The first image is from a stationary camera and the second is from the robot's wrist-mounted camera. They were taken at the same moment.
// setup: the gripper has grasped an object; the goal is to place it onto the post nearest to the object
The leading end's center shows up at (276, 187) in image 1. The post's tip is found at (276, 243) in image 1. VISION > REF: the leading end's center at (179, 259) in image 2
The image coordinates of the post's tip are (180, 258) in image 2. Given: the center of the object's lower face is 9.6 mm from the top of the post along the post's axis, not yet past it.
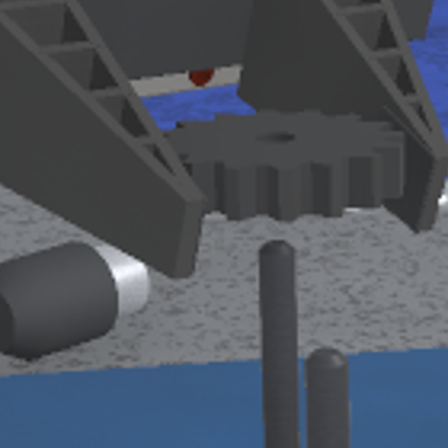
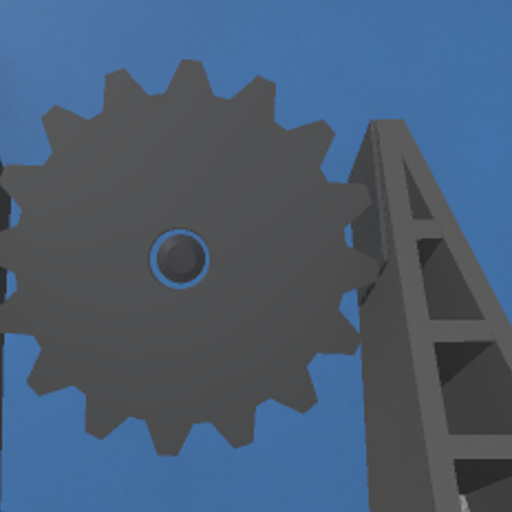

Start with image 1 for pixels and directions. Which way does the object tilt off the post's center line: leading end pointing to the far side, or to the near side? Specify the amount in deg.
0°

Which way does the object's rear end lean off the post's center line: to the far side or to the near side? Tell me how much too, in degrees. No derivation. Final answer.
0°

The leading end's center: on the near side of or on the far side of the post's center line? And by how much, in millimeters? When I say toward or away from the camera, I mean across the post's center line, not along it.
0 mm

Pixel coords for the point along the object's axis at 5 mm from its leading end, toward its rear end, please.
(275, 158)

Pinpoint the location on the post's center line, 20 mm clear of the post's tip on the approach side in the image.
(273, 126)

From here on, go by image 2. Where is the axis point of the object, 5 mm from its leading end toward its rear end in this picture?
(179, 259)

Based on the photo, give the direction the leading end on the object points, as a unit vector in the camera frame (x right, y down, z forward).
[0.04, -0.03, 1.00]

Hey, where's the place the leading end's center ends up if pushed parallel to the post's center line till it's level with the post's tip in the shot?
(179, 258)

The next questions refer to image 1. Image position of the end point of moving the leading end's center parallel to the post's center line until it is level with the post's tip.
(277, 242)
